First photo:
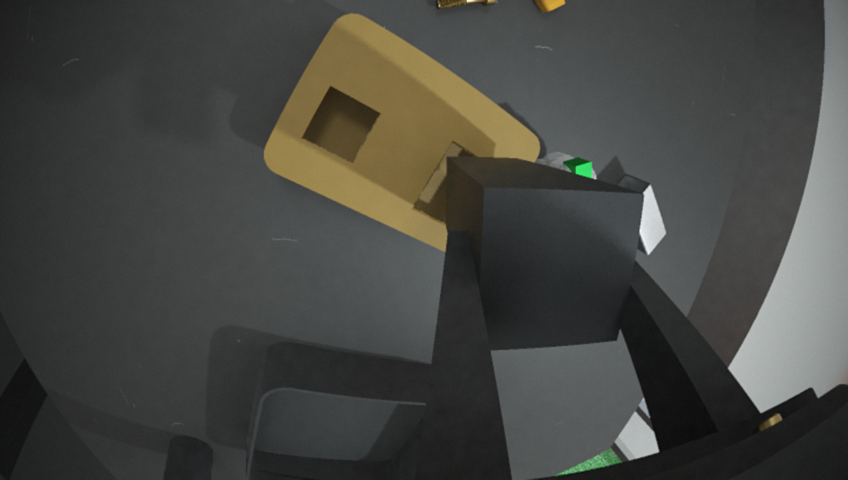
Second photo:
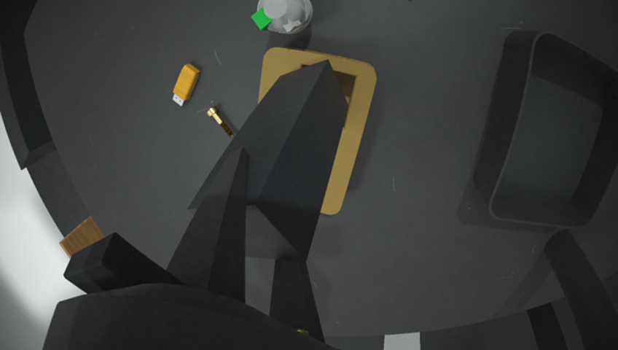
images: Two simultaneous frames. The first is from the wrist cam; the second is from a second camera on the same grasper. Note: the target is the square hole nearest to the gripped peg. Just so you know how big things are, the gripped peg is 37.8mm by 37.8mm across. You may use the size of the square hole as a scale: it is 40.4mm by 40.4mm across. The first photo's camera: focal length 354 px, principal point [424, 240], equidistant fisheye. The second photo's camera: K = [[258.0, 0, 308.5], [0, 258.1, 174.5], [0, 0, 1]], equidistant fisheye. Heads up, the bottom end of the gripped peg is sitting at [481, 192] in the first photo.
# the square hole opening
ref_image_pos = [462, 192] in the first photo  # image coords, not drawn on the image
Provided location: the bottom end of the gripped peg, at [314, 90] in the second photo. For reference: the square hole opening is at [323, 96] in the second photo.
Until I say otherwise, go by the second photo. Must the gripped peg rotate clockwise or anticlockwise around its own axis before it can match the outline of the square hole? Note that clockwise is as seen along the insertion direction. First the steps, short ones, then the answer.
Across its tip, its midline runs from [303, 67] to [325, 111]
Matched to the square hole, that would run from [317, 66] to [311, 111]
So it's rolled about 31° anticlockwise
Answer: Clockwise
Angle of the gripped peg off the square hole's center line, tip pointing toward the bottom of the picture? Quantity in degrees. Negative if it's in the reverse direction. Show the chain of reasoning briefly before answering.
Tip at [314, 90]
50 mm back along its center line: [293, 132]
If it were straight, that would be at [294, 105]
The difference has a component of 28.5 px toward the bottom of the picture
At about 1.76 px/mm, that's 28.5 / 1.76 = 16.2 mm
Its rear end leans asin(16.2 / 50) = 19° that way, so its tip points toward the top of the picture
Answer: -19
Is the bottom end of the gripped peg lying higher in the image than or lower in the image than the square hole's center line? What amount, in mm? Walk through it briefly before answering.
Tip at [314, 90], square hole at [323, 96]
Gap along the axis ≈ 8.5 mm
Pushed straight in, it lands at [316, 88]
Its miss has a component of 7.8 px toward the top of the picture
Scale that way ≈ 1.31 px/mm
Offset = 7.8 / 1.31 = 6.0 mm
Answer: Higher, 6.0 mm
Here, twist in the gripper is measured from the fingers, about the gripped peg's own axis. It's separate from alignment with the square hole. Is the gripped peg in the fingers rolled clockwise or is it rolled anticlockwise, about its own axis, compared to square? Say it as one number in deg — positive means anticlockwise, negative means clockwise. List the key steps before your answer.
Across its tip, its midline runs from [303, 67] to [325, 111]
Square in the fingers, that would run from [303, 67] to [325, 111]
So it's rolled about 0°
Answer: 0
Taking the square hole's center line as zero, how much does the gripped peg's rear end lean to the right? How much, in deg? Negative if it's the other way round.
-2
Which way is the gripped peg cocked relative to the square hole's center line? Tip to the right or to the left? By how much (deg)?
Right, 2 degrees
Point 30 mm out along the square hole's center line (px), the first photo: [486, 210]
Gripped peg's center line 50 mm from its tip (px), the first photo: [500, 211]
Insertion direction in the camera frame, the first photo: [-0.29, -0.41, 0.86]
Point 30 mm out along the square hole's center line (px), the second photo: [314, 105]
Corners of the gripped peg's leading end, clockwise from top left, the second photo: [280, 75], [328, 59], [348, 105], [303, 117]
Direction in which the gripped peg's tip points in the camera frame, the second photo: [0.25, -0.72, 0.65]
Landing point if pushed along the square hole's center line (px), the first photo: [474, 187]
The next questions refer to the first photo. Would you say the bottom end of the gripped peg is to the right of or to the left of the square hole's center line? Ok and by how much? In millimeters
Right, 7.3 mm
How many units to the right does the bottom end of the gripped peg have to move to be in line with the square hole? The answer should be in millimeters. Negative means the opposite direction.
-7.3
